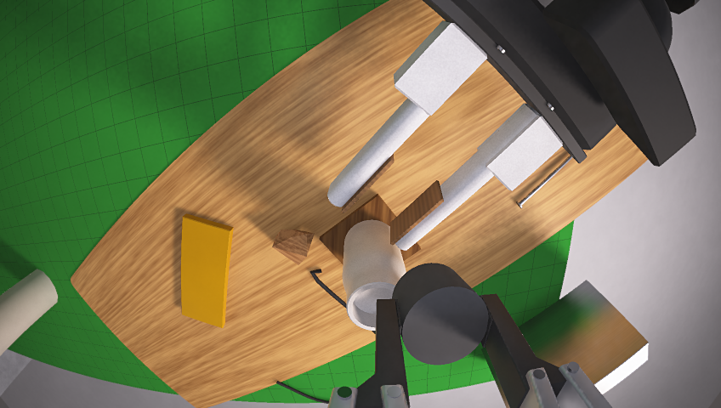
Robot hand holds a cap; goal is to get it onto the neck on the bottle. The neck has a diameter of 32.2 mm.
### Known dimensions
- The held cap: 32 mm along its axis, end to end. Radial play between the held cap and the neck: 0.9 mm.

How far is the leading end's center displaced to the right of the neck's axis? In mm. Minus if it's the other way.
26

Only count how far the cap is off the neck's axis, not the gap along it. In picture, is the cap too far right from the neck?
Yes
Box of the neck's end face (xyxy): [347, 283, 407, 330]
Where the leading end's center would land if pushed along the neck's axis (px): x=427, y=293
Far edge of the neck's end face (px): x=383, y=329
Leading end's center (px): x=428, y=298
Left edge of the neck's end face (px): x=348, y=314

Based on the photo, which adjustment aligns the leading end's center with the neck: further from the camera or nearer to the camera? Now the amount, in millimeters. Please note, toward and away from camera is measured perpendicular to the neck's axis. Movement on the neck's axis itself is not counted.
2 mm further

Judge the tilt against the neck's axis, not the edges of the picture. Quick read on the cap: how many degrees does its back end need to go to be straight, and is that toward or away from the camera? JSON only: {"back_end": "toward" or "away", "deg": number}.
{"back_end": "away", "deg": 11}

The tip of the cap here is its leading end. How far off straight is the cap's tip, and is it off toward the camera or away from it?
11°, away from the camera
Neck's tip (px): x=377, y=308

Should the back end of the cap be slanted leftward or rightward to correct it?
It should be slanted leftward.

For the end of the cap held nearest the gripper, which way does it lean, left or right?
right
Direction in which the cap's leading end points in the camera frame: [-0.05, -0.13, 0.99]
